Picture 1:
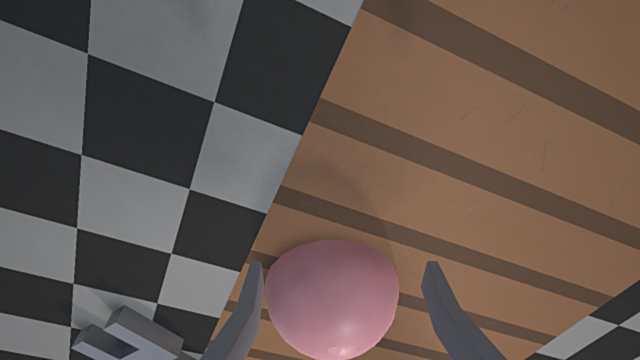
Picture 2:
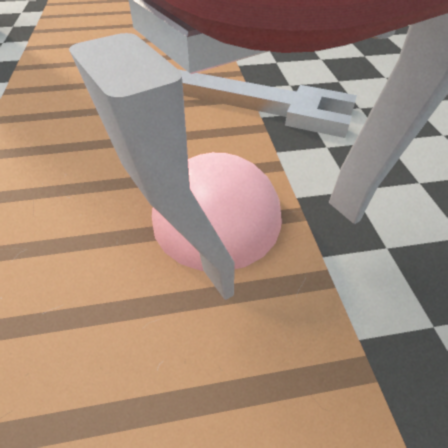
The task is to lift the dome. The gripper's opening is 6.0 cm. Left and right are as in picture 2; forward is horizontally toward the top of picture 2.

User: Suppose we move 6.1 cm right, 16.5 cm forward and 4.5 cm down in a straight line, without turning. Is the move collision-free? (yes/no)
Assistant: no
